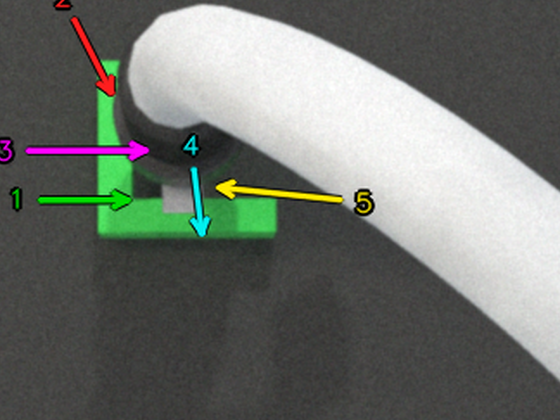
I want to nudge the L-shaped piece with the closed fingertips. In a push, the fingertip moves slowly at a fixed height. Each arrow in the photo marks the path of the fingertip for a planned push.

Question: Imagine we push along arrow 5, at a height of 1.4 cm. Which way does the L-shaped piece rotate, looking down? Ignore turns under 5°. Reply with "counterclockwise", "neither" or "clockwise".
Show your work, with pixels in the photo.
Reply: The push goes from (340, 199) to (218, 187).
In the photo, it goes mostly left.
The center of mass is at (156, 181).
The push's line passes through the center of mass.
Pushing left, through the center of mass, slides it with almost no turn.
Answer: neither
